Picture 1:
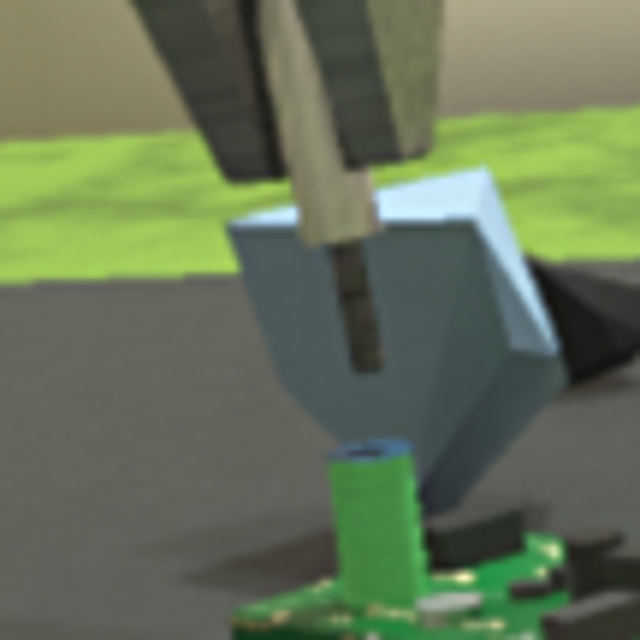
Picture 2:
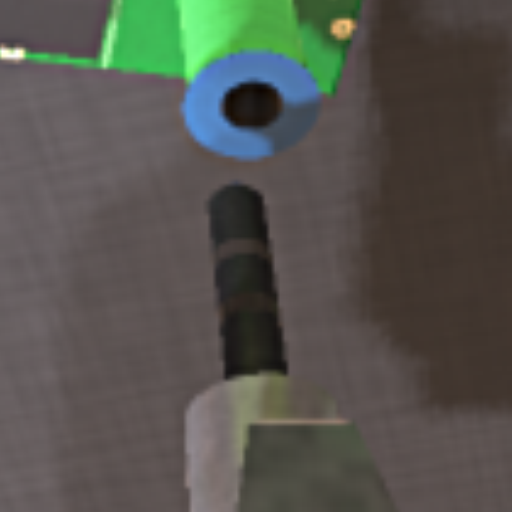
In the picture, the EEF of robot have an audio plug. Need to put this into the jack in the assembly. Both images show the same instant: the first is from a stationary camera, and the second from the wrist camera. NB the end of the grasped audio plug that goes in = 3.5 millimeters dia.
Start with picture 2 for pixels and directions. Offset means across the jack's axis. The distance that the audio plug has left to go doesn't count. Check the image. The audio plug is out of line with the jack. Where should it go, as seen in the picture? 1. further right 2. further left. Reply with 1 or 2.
1
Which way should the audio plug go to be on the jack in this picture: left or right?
right
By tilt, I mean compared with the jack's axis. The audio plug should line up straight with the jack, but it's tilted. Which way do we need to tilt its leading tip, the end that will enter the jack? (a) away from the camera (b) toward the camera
a
